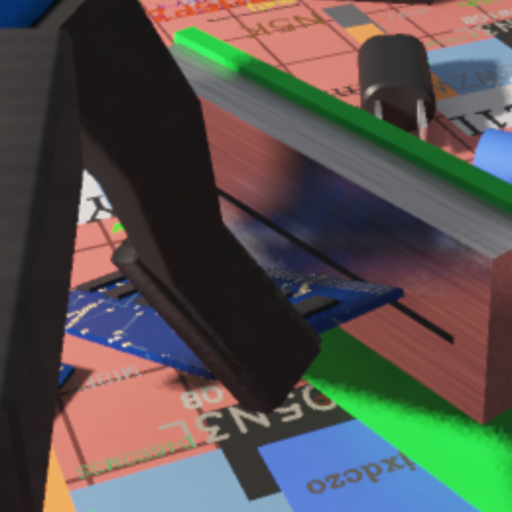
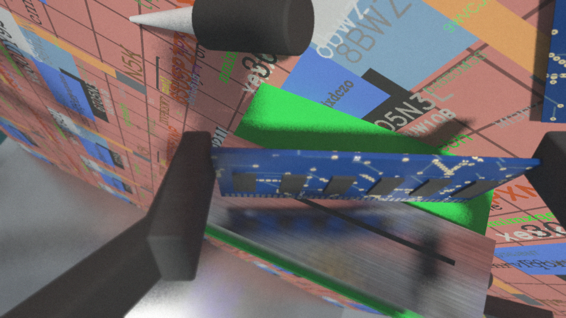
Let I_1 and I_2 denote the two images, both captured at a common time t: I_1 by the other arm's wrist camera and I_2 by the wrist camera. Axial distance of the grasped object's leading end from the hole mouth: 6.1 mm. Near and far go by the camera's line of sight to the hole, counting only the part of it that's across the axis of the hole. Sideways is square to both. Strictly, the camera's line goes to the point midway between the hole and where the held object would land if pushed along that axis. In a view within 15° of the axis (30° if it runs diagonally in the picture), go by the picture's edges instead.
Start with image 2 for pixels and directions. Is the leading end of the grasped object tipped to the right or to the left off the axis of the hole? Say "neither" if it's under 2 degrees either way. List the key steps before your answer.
Leading end at (345, 197)
30 mm back along its center line: (372, 167)
If it were straight, that would be at (366, 162)
The difference has a component of 7.4 px to the right
At about 3.77 px/mm, that's 7.4 / 3.77 = 2.0 mm
Its rear end leans asin(2.0 / 30) = 4° that way, so its leading end points to the left
Answer: left

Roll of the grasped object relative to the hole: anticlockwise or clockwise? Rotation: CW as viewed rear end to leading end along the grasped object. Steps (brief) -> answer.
Across its leading end, its midline runs from (227, 194) to (458, 200)
Matched to the hole, that would run from (239, 151) to (457, 246)
So it's rolled about 23° anticlockwise
Answer: anticlockwise

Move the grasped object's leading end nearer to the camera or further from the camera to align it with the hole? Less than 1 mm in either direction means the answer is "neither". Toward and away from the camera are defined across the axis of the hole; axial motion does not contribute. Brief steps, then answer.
Image 2: leading end at (345, 197), hole at (337, 214)
Image 1: leading end at (269, 270), hole at (294, 239)
Let g be the gap along the axis, d the offset away from image 2's camera, and s the offset to the right in image 2
s ≈ -0.5 mm
In image 2 it looks 6.4 mm out along the axis: 0.32 g + 0.95 d + 0.01 s = 6.4
In image 1 it looks 6.9 mm out along the axis: 0.85 g + 0.4 d + 0.34 s = 6.9
Solving: g = 6.1 mm, d = 4.7 mm
Answer: nearer
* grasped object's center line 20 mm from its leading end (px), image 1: (183, 305)
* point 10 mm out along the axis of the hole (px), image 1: (254, 258)
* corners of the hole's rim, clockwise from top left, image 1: (173, 159), (447, 332), (446, 341), (174, 166)
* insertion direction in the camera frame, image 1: [0.80, -0.32, 0.51]
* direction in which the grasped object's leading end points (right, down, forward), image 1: [0.83, -0.27, 0.48]
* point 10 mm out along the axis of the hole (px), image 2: (342, 206)
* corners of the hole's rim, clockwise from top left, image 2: (234, 168), (450, 258), (449, 264), (232, 173)
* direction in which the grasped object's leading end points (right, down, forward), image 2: [-0.08, 0.37, 0.92]
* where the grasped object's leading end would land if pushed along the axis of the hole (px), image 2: (342, 203)
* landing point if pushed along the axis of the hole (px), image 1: (293, 259)

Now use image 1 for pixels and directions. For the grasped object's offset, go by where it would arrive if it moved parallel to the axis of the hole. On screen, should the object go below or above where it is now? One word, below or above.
above

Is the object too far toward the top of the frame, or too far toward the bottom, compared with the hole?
Too far toward the bottom
